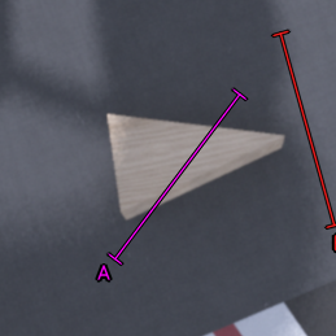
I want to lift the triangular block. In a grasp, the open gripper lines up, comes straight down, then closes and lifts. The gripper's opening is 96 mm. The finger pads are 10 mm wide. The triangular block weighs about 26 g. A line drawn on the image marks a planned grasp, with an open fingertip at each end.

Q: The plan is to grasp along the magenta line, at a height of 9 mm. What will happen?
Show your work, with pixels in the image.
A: Open fingertips: (115, 259) and (239, 94)
Way in: clear.
The fingers overlap it by 15 mm from their tips.
Width at the pads: 38 mm
Once gripped, the pads press on it about 15° from head-on.
Weight: about 26 g
Center of mass: (172, 159), 6 mm horizontally from the middle of where it's gripped
The pads can hold that.
Answer: It's held firmly, and lifts cleanly.
